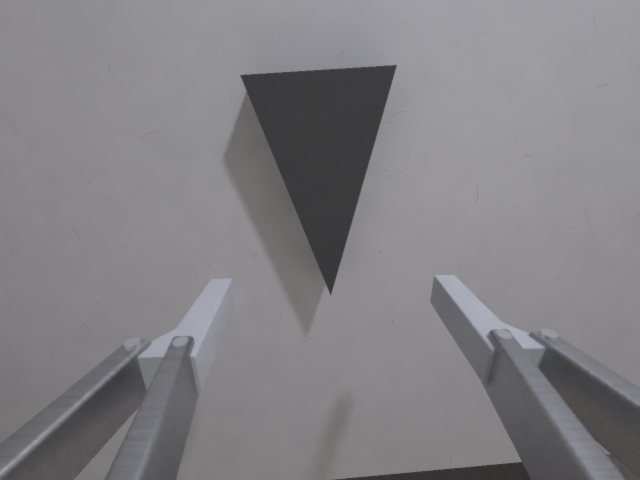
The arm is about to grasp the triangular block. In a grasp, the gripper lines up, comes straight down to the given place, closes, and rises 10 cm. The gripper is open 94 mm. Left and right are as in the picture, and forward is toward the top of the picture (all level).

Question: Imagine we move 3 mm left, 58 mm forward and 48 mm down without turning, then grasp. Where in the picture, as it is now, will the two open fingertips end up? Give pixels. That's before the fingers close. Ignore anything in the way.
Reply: (237, 153) and (409, 152)

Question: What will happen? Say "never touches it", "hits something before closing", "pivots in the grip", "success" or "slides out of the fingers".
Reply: success

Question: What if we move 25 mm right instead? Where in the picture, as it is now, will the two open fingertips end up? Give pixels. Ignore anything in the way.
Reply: (286, 292) and (482, 288)

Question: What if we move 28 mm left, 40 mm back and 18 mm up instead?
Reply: (173, 389) and (376, 383)

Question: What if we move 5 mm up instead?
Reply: (231, 298) and (435, 294)

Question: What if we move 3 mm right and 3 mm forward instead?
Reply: (239, 286) and (439, 283)

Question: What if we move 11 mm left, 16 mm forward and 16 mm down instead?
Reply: (216, 248) and (403, 245)

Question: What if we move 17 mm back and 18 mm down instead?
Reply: (244, 302) and (415, 299)

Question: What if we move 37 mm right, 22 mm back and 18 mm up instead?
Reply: (313, 356) and (521, 351)
